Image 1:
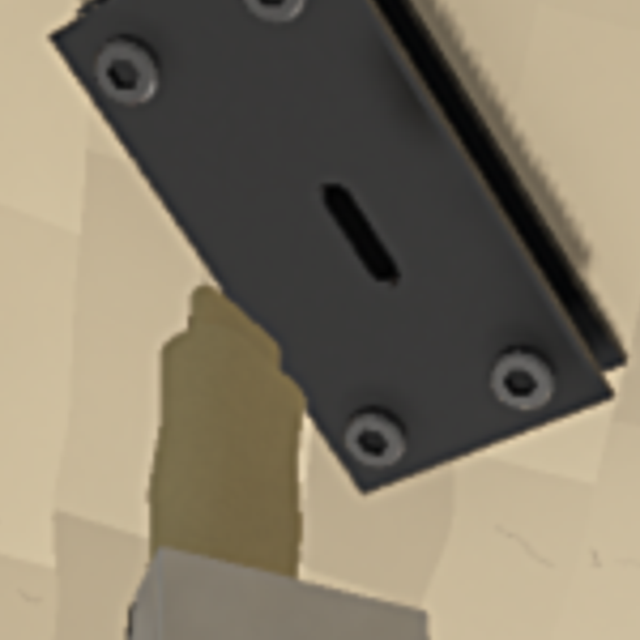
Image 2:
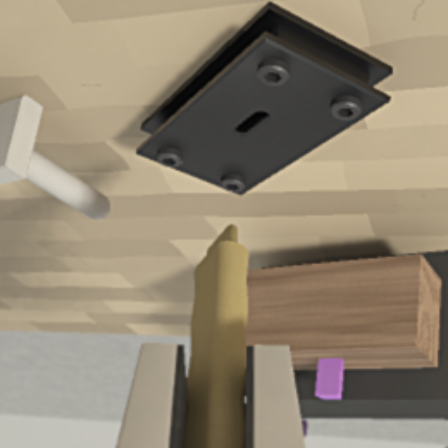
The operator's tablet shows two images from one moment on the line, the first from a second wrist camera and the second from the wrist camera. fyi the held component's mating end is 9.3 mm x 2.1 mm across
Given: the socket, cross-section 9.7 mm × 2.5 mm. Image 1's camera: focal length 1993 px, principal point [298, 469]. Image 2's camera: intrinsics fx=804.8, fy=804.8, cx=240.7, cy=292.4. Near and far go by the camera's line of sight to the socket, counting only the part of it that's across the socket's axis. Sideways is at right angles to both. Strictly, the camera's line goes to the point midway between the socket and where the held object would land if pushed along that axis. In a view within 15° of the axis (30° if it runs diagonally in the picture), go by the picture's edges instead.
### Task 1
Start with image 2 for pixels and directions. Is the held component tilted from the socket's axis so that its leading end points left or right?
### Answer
left
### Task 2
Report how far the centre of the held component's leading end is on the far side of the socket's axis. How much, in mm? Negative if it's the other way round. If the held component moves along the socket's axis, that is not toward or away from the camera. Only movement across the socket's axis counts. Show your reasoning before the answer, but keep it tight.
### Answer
Image 2: leading end at [222, 239], socket at [251, 124]
Image 1: leading end at [235, 321], socket at [357, 237]
Let g be the gap along the axis, d the offset away from image 2's camera, and s the offset to the right in image 2
s ≈ -2.4 mm
In image 2 it looks 21.4 mm out along the axis: 0.85 g + 0.53 d = 21.4
In image 1 it looks -4.3 mm across the axis (right is positive): -1.0 d - 0.01 s = -4.3
Solving: g = 22.5 mm, d = 4.3 mm
So: 4.3
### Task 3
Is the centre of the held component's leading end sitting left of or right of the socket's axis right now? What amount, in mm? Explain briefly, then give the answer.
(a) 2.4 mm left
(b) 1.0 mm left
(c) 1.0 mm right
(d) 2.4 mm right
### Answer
Leading end at [222, 239], socket at [251, 124]
Gap along the axis ≈ 22.5 mm
Pushed straight in, it lands at [237, 134]
Its miss has a component of 12.6 px left
Scale that way ≈ 5.21 px/mm
Offset = 12.6 / 5.21 = 2.4 mm
So: a
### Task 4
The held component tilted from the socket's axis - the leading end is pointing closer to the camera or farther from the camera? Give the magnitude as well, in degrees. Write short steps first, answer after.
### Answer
If it were straight, the held component would be seen about 67° from end-on
It's seen about 45° from end-on
Its tail end leans 67 - 45 = 22° closer to the camera, so its leading end points farther from the camera
So: 22° farther
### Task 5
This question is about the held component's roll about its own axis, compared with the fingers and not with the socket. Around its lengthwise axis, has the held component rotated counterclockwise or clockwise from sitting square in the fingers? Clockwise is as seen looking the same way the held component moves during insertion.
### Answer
clockwise
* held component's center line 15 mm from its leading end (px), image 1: [228, 473]
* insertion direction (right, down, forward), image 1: [0.31, -0.55, 0.78]
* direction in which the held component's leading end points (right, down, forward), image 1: [0.01, -0.75, 0.66]
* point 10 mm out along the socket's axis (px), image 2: [245, 170]
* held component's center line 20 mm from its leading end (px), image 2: [218, 323]
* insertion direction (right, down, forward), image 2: [0.12, -0.93, 0.34]
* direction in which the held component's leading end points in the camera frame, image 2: [0.01, -0.75, 0.66]
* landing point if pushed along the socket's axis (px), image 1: [326, 188]
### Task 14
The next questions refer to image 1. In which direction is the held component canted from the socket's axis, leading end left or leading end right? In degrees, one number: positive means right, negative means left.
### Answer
-22
